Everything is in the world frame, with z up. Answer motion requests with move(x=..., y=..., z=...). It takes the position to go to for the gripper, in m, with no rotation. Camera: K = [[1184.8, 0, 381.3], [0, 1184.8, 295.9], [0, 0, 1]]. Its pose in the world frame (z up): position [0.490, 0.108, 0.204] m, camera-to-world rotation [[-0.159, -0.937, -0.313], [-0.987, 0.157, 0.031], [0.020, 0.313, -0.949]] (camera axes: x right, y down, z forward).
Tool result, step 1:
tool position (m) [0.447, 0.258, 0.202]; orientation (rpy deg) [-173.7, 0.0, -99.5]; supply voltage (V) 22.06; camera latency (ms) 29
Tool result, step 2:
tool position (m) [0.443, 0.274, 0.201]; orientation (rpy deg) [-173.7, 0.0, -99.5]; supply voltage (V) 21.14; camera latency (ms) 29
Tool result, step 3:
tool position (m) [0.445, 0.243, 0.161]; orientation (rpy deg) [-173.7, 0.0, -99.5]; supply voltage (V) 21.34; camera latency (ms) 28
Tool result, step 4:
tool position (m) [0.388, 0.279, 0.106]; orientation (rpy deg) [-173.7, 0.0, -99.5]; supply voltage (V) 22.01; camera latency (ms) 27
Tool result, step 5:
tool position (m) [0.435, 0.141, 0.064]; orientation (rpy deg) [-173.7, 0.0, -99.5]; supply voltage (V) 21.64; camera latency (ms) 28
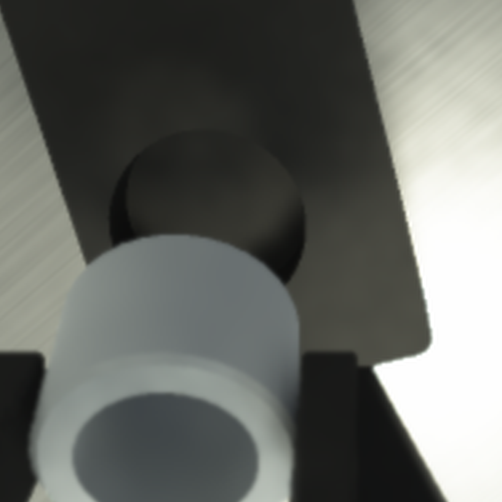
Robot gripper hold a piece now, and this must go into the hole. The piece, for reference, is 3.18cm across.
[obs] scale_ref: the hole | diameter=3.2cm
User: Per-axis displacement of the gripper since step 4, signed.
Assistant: [0.047, -0.138, -0.042]
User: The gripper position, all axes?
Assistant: [0.435, 0.141, 0.064]
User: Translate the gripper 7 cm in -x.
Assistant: move(x=0.365, y=0.141, z=0.064)
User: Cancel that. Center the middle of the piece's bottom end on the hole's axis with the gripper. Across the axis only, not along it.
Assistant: move(x=0.440, y=0.141, z=0.064)
